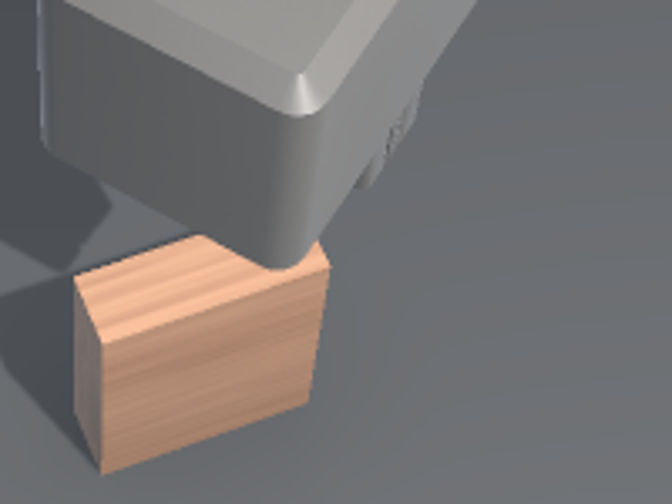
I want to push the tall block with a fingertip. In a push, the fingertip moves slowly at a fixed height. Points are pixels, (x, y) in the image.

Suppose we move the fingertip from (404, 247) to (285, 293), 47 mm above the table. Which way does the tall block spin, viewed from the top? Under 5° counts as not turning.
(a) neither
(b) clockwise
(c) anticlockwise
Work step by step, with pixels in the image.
In the image, it goes mostly left.
The center of mass is at (196, 343). Projected to the push's height, it's at (197, 327).
The push's line passes through the center of mass.
Pushing left, through the center of mass, slides it with almost no turn.
Answer: a
